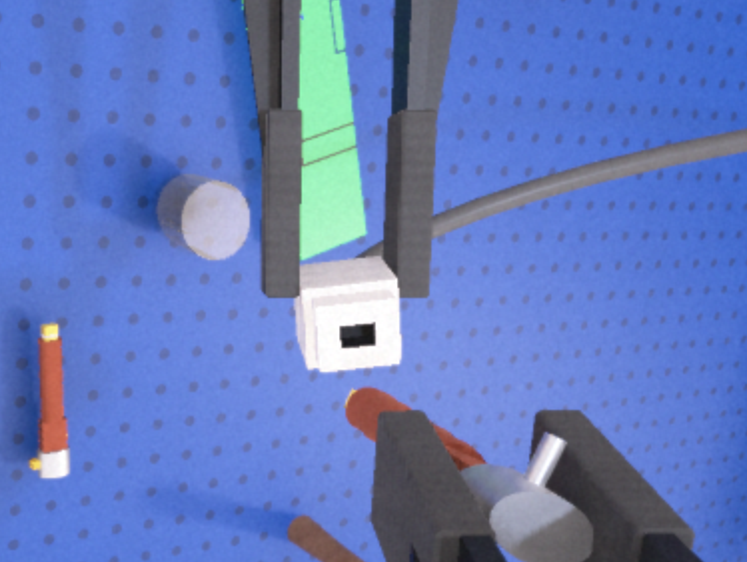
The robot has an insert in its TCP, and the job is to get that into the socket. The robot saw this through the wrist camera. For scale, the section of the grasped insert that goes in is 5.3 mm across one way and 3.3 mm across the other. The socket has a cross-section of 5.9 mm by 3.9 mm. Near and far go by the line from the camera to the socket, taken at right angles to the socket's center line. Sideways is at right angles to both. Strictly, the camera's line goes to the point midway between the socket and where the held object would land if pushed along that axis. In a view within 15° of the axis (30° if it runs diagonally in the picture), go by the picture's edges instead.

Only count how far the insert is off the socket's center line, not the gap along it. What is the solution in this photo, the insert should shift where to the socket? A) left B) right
B

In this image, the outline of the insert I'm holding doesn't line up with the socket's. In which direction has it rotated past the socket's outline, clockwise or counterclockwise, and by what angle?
Clockwise, 31°.

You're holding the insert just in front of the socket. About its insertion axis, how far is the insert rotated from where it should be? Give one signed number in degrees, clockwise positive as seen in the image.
+31°

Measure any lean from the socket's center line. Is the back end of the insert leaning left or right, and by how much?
Right, 11°

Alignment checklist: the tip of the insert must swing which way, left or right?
right

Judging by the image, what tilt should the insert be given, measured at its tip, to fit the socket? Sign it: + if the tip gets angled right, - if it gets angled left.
11°

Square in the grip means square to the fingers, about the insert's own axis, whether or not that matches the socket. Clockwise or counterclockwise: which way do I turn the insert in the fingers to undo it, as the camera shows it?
counterclockwise

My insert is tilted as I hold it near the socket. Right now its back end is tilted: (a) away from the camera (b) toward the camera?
b

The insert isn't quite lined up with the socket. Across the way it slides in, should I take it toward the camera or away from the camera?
toward

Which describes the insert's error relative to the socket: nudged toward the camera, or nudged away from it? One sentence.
It's nudged away from the camera.

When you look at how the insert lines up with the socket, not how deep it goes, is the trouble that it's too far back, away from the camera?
Yes
